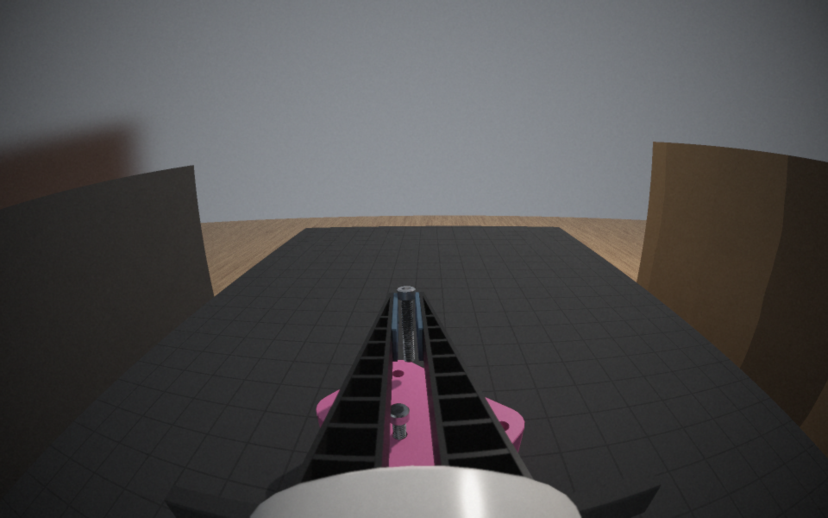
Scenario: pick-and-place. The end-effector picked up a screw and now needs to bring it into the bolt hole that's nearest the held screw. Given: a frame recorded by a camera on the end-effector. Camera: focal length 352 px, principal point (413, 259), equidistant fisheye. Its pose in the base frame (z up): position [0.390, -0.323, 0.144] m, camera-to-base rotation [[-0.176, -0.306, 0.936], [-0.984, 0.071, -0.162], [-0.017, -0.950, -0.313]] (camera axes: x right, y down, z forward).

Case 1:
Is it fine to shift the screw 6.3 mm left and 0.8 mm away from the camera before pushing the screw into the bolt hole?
Not yet. Tilt the screw's rear end 8 degrees towards the camera, pivoting on its leading end. Then make that move, and push it straight in.
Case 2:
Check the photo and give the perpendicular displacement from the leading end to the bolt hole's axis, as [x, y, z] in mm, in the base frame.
[1.7, 6.1, 0.0]
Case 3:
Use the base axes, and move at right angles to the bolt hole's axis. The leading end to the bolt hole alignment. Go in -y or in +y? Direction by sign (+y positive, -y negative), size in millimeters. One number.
6.1
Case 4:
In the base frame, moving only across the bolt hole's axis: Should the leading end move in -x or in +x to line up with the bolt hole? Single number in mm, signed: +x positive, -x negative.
1.7
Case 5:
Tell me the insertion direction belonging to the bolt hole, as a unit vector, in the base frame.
[0.00, 0.00, -1.00]
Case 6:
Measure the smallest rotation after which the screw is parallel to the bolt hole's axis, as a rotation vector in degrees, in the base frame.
[0, -8, 0]
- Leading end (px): (409, 360)
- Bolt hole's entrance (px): (398, 373)
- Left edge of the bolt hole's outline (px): (391, 373)
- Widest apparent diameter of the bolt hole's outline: 12 px
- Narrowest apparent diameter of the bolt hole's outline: 7 px
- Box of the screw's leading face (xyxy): [403, 357, 414, 362]
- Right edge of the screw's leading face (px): (414, 360)
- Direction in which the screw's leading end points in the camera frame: [0.04, 0.98, 0.19]
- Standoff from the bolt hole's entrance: 9.3 mm
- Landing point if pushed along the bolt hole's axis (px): (409, 374)
